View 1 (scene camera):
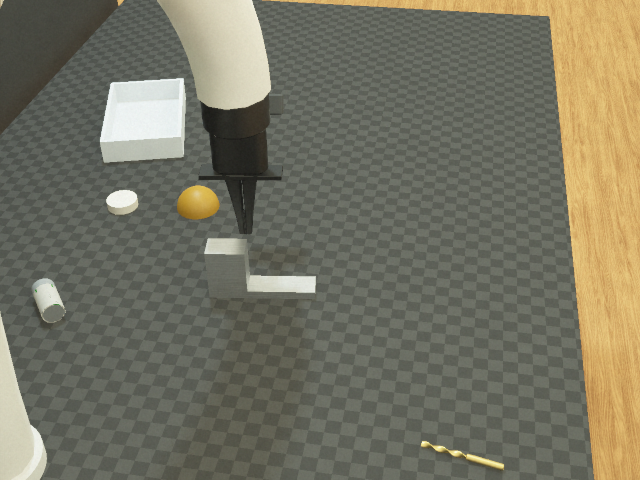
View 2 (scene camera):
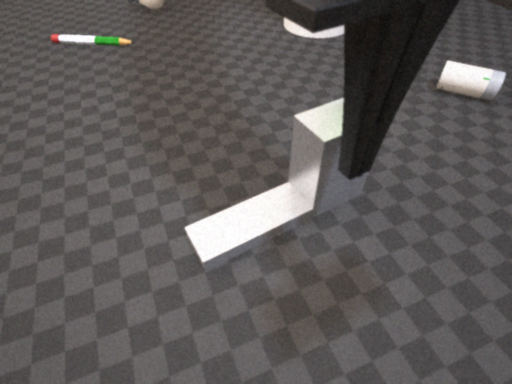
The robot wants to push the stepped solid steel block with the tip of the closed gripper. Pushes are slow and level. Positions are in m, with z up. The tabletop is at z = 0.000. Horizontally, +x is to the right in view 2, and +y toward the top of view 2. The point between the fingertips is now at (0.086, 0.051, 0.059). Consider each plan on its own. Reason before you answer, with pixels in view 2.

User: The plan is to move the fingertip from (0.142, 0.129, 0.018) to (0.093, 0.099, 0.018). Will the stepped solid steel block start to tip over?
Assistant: Center of mass: (313, 172)
Path: (394, 139) to (336, 166)
The push is 0.018 m up, and the edge of the base is 0.087 m past the center of mass.
Tipping takes table friction over about 4.8, and most tables have less.
Answer: No

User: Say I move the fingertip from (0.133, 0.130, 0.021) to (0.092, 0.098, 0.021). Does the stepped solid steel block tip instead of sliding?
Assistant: Center of mass: (313, 172)
Path: (384, 134) to (337, 163)
The push is 0.021 m up, and the edge of the base is 0.070 m past the center of mass.
Tipping takes table friction over about 3.3, and most tables have less.
Answer: No.

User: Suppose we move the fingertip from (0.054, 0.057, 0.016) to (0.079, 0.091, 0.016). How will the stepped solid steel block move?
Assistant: Center of mass: (313, 172)
Path: (283, 216) to (317, 177)
The line of the push goes through the center of mass.
That leaves almost no lever to turn it.
Answer: It slides along with almost no turn.

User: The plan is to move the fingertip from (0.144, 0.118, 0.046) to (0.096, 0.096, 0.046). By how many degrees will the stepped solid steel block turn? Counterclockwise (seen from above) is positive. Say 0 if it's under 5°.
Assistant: Center of mass: (313, 172)
Path: (415, 115) to (350, 137)
Looking along the push, its line passes 0.001 m right of the center of mass.
That leaves almost no lever to turn it.
Answer: 0

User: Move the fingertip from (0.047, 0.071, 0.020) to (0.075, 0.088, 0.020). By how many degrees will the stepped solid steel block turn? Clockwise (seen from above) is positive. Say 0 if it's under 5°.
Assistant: Center of mass: (313, 172)
Path: (272, 195) to (313, 175)
Looking along the push, its line passes 0.003 m left of the center of mass.
That leaves almost no lever to turn it.
Answer: 0

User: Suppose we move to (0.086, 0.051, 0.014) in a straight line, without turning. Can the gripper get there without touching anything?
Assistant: Path of the gripper's tip: (353, 171) to (338, 225)
Height above the table: 0.059 m to 0.014 m
Nothing is in the way.
Answer: Yes
